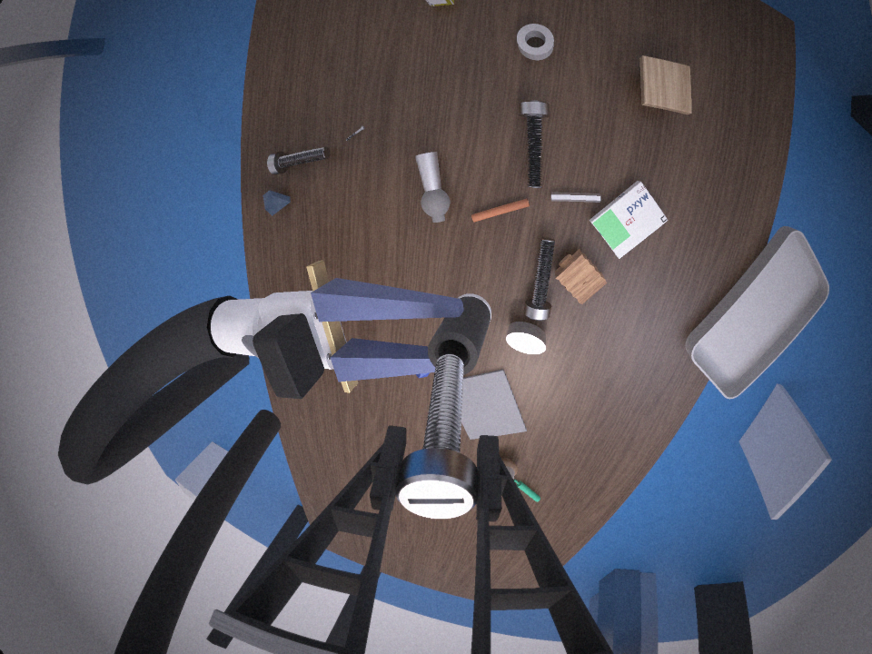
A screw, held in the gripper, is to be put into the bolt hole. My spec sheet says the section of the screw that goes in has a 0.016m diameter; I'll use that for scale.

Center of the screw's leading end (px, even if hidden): [449, 364]
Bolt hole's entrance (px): [452, 354]
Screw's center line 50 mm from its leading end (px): [443, 429]
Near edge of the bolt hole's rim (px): [457, 342]
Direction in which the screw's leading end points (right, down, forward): [0.08, -0.48, 0.87]
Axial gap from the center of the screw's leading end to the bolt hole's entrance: 4.5 mm
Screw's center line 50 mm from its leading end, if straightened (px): [422, 424]
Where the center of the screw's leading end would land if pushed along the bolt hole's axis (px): [451, 360]
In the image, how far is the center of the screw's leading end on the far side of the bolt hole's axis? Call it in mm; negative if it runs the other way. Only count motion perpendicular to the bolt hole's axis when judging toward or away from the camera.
3.9
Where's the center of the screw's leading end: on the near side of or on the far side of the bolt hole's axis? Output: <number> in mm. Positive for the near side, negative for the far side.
-3.9
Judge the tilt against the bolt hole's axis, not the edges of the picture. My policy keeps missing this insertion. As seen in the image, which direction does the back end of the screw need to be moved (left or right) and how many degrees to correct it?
Left, 10.7 degrees
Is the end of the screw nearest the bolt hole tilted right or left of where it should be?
left
